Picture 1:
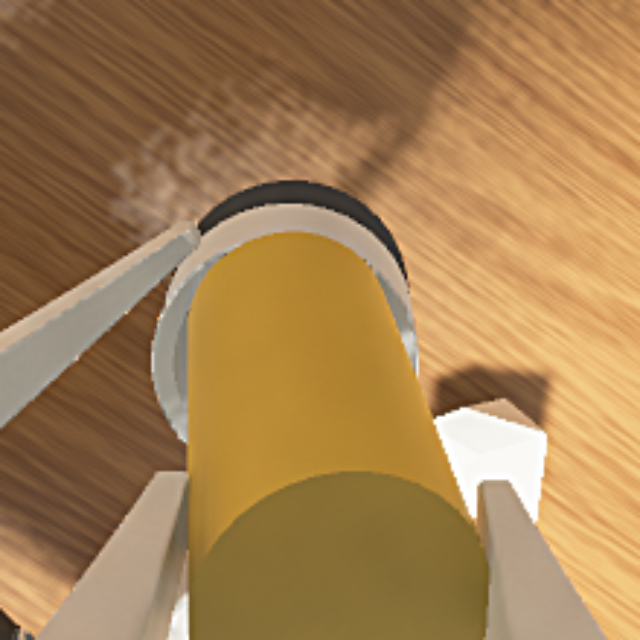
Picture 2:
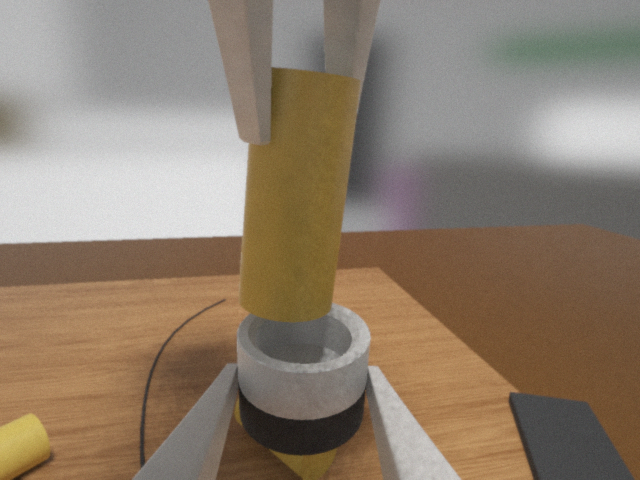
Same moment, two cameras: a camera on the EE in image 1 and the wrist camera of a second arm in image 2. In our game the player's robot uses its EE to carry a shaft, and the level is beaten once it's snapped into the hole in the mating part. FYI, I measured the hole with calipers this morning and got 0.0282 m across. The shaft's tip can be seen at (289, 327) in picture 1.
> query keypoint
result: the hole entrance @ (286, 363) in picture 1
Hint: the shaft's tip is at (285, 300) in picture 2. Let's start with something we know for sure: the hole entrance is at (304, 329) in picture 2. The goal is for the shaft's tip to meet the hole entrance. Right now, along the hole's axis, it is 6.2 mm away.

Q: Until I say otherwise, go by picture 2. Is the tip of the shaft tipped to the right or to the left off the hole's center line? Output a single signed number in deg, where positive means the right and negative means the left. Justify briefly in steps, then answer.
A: Tip at (285, 300)
50 mm back along its center line: (302, 128)
If it were straight, that would be at (287, 128)
The difference has a component of 14.9 px to the right
At about 3.82 px/mm, that's 14.9 / 3.82 = 3.9 mm
Its rear end leans asin(3.9 / 50) = 4° that way, so its tip points to the left
=> -4
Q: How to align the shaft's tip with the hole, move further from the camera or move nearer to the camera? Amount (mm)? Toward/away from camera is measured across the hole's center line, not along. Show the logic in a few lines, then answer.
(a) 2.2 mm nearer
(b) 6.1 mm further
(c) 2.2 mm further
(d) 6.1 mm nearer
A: Picture 2: tip at (285, 300), hole at (304, 329)
Picture 1: tip at (289, 327), hole at (286, 363)
Let g be the gap along the axis, d the offset away from picture 2's camera, and s the offset to the right in picture 2
s ≈ -5.6 mm
In picture 2 it looks 8.4 mm out along the axis: 0.85 g + 0.53 d + 0.01 s = 8.4
In picture 1 it looks -5.0 mm out along the axis: 0.42 g - 0.67 d + 0.62 s = -5.0
Solving: g = 6.1 mm, d = 6.1 mm
=> d
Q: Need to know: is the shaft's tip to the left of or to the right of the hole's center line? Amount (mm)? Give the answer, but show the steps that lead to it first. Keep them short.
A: Tip at (285, 300), hole at (304, 329)
Gap along the axis ≈ 6.2 mm
Pushed straight in, it lands at (285, 318)
Its miss has a component of 19.0 px to the left
Scale that way ≈ 3.38 px/mm
Offset = 19.0 / 3.38 = 5.6 mm
=> 5.6 mm left
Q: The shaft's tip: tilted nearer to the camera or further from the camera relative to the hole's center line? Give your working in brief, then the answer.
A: If it were straight, the shaft would be seen about 61° from end-on
It's seen about 66° from end-on
Its rear end leans 66 - 61 = 5° further from the camera, so its tip points nearer to the camera
=> Nearer
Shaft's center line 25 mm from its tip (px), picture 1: (305, 412)
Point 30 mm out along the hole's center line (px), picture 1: (277, 470)
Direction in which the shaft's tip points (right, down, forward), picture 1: [-0.17, -0.20, 0.97]
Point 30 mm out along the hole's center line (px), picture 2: (306, 232)
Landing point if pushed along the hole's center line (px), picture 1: (290, 309)
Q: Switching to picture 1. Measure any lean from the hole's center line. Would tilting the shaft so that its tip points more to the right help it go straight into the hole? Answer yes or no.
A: yes
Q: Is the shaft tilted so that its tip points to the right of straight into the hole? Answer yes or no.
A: no
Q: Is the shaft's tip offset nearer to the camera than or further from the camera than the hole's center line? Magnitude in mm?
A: 8.3 mm nearer
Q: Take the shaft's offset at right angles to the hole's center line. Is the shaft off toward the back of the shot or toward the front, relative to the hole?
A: Toward the front
